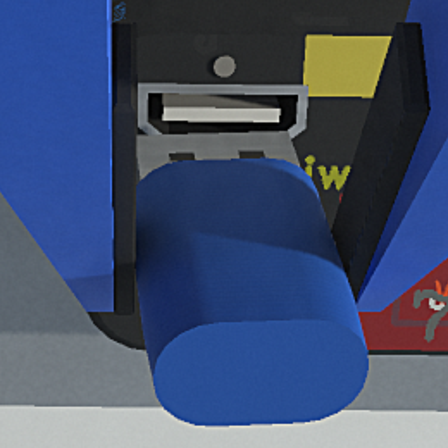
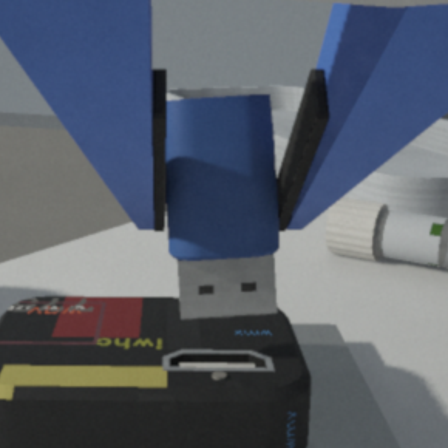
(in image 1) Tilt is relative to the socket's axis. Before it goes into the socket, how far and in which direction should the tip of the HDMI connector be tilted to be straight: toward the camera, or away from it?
10° away from the camera
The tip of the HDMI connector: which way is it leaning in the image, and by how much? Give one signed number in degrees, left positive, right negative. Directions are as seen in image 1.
2°
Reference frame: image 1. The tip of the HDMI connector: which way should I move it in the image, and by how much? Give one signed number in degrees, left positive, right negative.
-2°
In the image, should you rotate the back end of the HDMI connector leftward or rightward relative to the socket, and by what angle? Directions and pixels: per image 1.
Leftward, 2°
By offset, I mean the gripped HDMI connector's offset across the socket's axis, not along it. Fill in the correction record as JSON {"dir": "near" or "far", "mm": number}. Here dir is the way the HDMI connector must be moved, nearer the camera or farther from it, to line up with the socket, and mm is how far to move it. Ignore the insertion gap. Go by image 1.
{"dir": "near", "mm": 0.6}
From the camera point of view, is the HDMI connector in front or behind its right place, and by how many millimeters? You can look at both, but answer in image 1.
Behind, 0.6 mm
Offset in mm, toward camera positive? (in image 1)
-0.6 mm
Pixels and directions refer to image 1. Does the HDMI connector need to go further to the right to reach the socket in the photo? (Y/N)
Y
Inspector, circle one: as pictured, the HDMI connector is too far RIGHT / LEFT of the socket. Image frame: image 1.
Left
